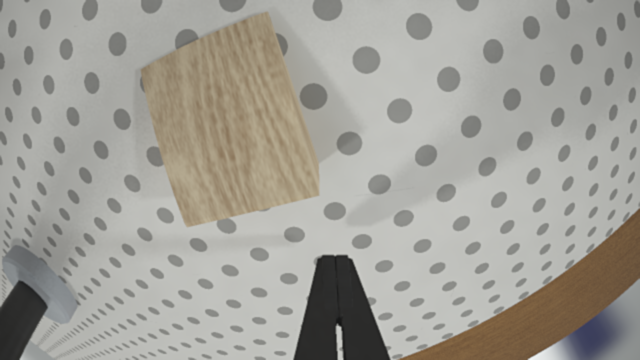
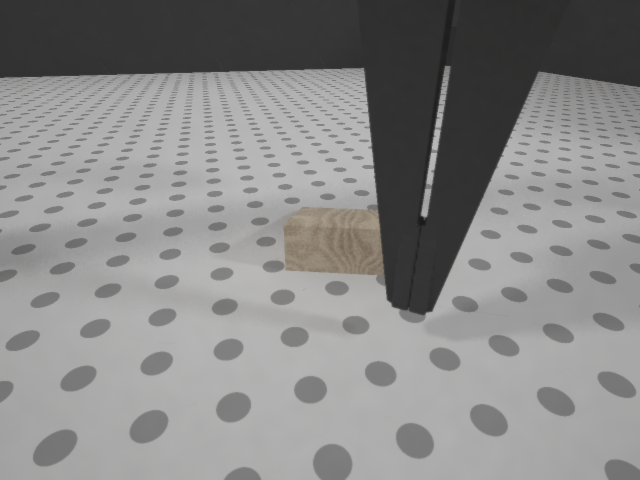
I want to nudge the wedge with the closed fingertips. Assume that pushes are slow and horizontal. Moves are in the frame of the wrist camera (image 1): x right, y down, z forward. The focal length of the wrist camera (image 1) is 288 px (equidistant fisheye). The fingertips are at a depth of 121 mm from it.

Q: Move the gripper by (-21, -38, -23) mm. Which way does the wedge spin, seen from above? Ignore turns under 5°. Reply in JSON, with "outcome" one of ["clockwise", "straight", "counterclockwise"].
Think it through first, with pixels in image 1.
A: The push goes from (334, 259) to (277, 168).
In image 1, it goes mostly up.
The center of mass is at (231, 139). Projected to the push's height, it's at (225, 148).
The push's line passes right of the center of mass.
Pushing up, right of the center of mass, turns it counterclockwise.
Answer: {"outcome": "counterclockwise"}

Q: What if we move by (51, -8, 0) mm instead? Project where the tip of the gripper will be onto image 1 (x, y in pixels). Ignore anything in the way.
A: (445, 237)
